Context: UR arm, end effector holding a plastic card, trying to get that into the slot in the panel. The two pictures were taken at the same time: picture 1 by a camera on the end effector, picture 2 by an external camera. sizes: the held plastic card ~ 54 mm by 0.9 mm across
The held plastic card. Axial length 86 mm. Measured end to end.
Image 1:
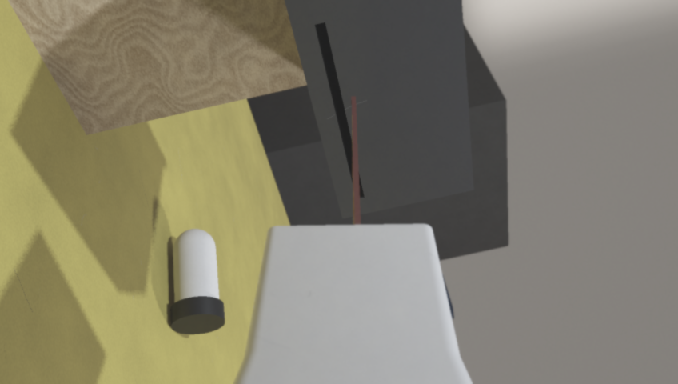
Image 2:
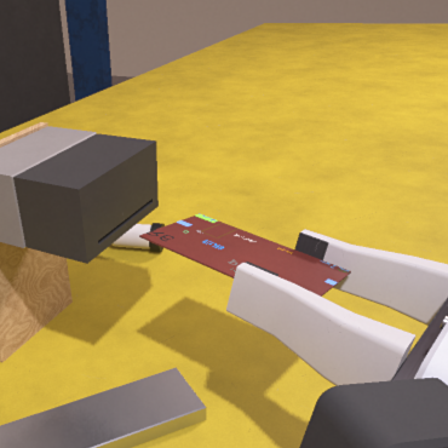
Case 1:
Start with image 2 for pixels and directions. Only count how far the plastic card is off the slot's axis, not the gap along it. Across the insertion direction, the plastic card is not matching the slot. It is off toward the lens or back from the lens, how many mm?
Back from the lens, 6.6 mm.

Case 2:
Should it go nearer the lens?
Yes

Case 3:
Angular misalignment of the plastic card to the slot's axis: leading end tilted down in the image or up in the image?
Up

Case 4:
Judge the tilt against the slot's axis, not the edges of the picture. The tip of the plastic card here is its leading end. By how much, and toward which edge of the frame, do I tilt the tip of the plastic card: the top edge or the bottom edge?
9° toward the bottom edge

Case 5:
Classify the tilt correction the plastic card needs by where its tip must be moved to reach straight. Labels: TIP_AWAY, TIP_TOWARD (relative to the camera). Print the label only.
TIP_TOWARD

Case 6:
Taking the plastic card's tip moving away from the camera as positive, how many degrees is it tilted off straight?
6°

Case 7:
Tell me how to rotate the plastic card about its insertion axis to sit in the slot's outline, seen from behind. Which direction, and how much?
Counterclockwise, 10 degrees

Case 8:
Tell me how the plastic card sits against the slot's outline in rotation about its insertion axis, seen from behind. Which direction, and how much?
Clockwise, 10 degrees
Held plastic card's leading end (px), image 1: [354, 200]
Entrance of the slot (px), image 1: [342, 120]
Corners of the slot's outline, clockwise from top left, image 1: [314, 24], [325, 22], [364, 197], [356, 199]
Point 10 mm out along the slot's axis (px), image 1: [347, 144]
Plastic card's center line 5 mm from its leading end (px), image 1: [354, 212]
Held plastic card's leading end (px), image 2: [171, 224]
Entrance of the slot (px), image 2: [127, 220]
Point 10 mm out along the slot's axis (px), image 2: [143, 223]
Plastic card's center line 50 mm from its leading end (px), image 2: [256, 259]
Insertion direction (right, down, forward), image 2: [-0.85, -0.23, 0.48]
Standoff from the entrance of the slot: 22.3 mm
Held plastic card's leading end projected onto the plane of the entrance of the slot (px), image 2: [134, 216]
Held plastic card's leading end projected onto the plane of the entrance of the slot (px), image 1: [343, 142]
